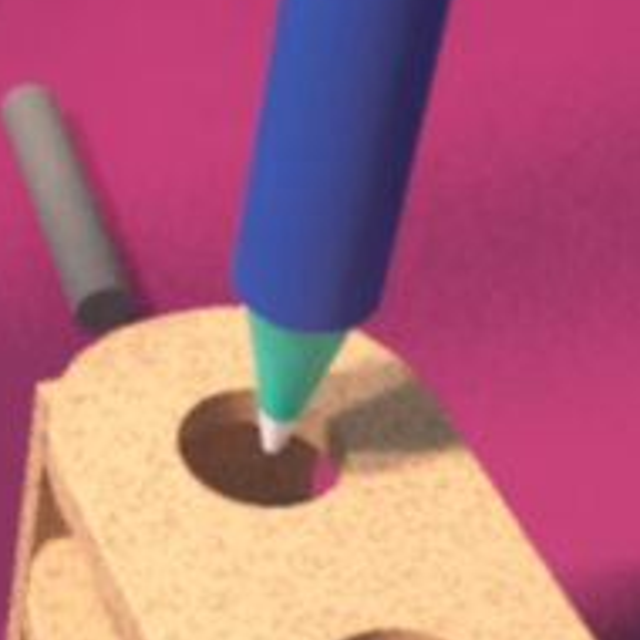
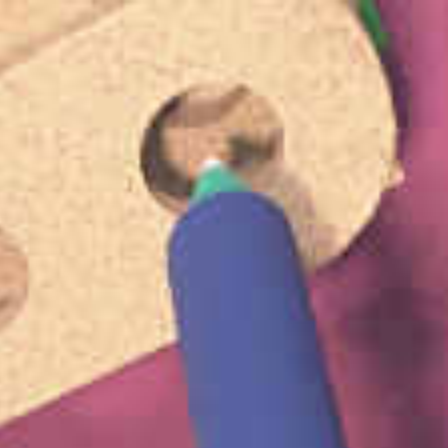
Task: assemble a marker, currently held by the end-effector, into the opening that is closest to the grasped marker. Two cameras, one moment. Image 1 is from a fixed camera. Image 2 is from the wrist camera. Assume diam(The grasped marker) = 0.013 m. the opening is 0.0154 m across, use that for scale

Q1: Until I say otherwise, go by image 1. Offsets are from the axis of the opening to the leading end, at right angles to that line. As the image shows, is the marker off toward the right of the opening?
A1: Yes

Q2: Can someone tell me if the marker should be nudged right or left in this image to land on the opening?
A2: It should be nudged left.

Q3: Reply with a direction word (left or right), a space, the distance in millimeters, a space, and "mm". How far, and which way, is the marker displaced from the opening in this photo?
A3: right 0.9 mm
